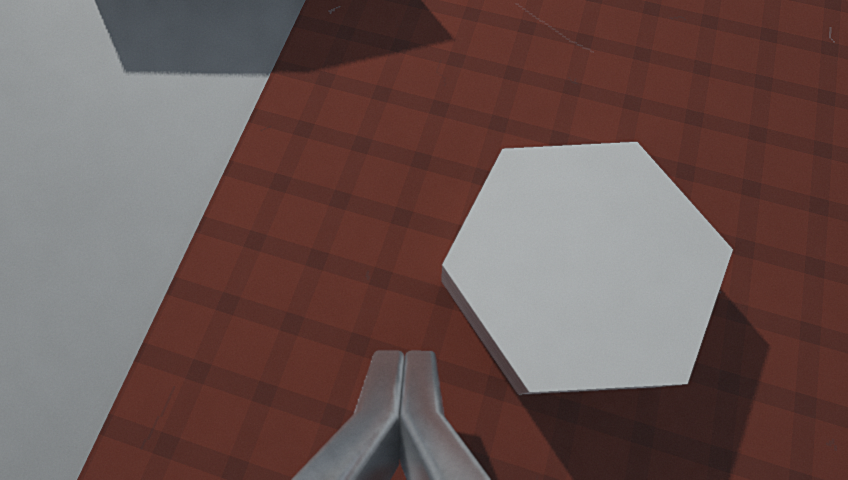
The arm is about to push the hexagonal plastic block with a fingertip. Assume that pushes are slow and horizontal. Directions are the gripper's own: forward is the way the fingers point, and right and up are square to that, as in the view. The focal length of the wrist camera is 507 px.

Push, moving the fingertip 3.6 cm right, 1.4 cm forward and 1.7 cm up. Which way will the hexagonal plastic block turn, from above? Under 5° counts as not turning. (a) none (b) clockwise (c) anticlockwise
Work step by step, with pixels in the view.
The push goes from (405, 377) to (525, 303).
In the view, it goes mostly right.
The center of mass is at (578, 266).
The push's line passes through the center of mass.
Pushing right, through the center of mass, slides it with almost no turn.
Answer: a
